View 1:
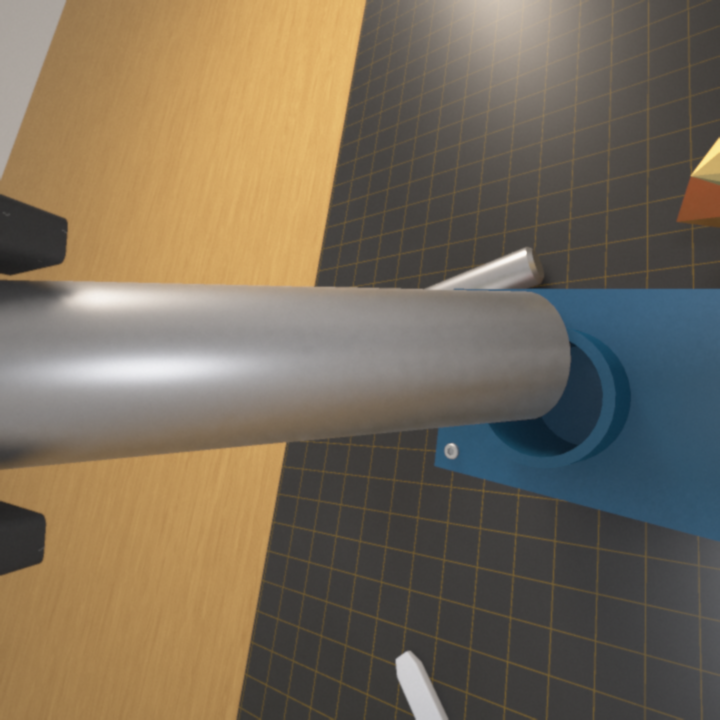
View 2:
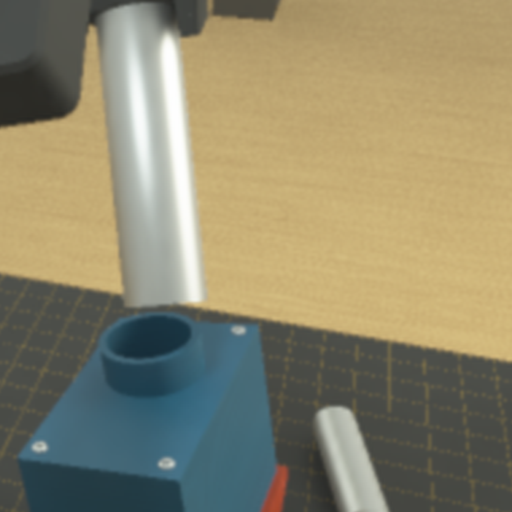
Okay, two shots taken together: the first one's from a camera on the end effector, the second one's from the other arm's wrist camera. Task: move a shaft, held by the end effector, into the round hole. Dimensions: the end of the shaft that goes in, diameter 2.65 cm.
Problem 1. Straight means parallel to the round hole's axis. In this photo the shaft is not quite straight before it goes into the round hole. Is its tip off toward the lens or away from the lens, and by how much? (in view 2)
Toward the lens, 27°
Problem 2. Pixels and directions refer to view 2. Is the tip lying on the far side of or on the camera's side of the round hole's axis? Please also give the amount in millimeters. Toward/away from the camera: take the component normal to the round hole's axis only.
4.4 mm to the camera's side
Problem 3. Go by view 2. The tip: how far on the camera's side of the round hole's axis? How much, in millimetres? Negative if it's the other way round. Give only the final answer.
+4.4
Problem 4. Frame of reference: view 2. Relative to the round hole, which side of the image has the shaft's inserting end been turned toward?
Left
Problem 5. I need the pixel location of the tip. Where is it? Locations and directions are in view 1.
[522, 355]
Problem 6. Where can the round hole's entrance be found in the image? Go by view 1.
[537, 394]
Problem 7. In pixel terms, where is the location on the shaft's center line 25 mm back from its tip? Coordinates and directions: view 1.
[416, 359]
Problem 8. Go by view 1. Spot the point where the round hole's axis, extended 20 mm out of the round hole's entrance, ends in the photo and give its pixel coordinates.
[498, 394]
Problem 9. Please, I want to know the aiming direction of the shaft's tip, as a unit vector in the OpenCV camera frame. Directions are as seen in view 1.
[0.92, -0.03, 0.39]
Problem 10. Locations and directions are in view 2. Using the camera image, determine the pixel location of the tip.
[165, 304]
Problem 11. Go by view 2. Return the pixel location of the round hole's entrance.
[148, 336]
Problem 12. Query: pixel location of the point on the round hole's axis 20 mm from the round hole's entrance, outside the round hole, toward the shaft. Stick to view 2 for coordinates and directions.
[138, 282]
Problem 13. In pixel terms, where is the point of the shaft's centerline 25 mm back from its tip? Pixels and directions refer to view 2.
[157, 226]
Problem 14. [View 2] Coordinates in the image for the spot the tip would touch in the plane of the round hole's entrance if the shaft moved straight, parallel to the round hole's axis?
[171, 339]
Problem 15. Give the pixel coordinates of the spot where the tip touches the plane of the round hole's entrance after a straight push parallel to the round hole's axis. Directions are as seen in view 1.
[545, 359]
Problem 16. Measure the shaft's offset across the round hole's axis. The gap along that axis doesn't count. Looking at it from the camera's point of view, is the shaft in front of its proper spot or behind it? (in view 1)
front
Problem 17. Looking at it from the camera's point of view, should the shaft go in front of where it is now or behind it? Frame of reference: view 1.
behind
